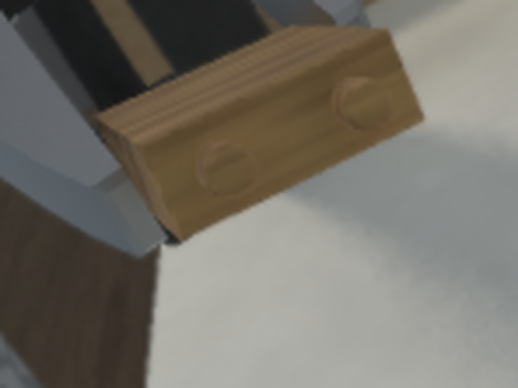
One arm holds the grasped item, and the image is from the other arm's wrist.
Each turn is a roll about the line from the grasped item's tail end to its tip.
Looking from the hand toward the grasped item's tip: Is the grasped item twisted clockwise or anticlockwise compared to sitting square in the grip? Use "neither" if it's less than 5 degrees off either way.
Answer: anticlockwise

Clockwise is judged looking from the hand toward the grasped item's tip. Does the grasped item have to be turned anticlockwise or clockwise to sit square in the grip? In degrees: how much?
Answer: clockwise, 11 degrees

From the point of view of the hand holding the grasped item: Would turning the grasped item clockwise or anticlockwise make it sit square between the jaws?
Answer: clockwise

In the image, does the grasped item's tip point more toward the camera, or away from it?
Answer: toward

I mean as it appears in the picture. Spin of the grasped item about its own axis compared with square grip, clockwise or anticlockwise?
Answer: clockwise
